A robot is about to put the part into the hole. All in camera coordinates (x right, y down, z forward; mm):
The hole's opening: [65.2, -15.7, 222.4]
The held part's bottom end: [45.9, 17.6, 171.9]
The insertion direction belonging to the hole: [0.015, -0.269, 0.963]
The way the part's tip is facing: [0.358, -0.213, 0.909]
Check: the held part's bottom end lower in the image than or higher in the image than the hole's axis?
lower
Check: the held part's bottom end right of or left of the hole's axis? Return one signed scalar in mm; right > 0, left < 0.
-18
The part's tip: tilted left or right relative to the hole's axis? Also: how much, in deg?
20 degrees right
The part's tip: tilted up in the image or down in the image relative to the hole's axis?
down
